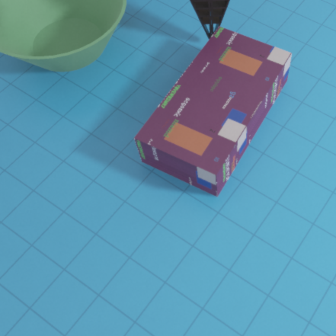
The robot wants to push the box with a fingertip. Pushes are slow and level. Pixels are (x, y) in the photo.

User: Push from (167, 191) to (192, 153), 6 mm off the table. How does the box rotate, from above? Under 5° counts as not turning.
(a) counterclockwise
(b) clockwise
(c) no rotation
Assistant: c
